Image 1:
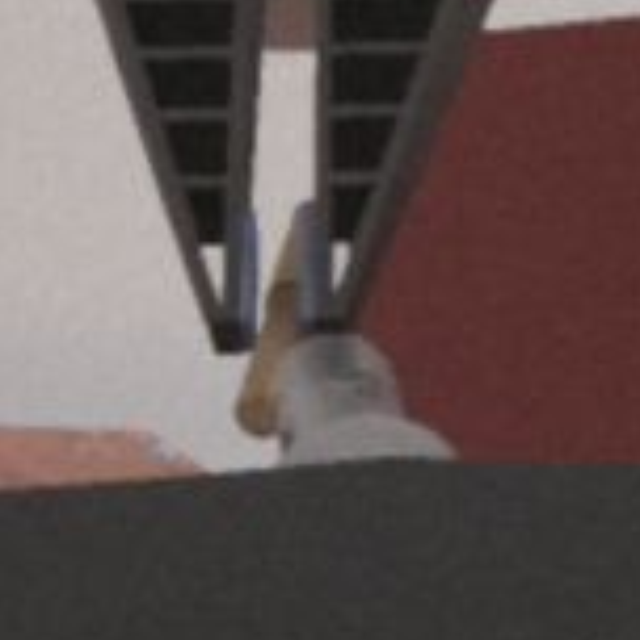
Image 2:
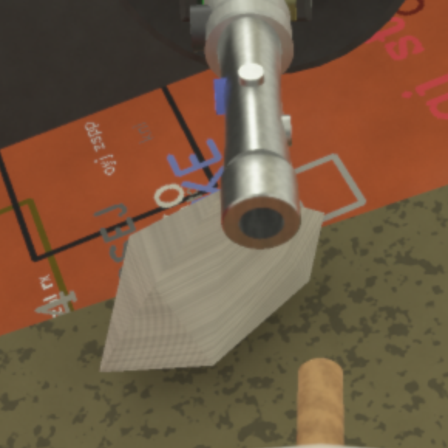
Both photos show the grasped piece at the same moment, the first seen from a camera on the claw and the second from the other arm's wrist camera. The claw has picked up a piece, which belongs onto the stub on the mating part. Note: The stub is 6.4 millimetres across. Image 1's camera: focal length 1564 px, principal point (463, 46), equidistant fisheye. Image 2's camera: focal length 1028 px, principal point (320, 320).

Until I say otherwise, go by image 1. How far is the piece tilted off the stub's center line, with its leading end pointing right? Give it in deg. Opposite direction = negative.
-4

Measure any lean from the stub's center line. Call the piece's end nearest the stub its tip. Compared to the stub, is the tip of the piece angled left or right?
Left.

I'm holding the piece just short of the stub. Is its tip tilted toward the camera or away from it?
Away from the camera.

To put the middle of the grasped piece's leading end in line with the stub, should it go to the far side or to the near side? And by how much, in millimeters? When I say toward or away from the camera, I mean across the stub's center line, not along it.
far side, 9.8 mm

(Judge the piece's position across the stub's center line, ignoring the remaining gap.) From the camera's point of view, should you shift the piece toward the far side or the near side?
The far side

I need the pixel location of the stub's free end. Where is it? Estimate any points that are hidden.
(262, 414)

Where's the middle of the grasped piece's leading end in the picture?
(334, 393)

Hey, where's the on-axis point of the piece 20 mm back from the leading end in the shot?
(348, 444)

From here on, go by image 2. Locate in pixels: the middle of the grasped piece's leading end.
(261, 223)

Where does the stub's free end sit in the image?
(320, 368)

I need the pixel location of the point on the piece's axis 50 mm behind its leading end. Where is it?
(247, 23)

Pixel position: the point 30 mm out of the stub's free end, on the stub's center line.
(320, 222)

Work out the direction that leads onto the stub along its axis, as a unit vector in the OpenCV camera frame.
[0.00, 0.76, -0.65]

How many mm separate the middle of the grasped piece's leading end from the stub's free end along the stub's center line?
21.5 mm

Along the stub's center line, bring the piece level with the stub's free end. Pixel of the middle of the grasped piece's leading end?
(255, 332)

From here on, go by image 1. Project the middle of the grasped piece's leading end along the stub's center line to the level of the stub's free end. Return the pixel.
(339, 343)
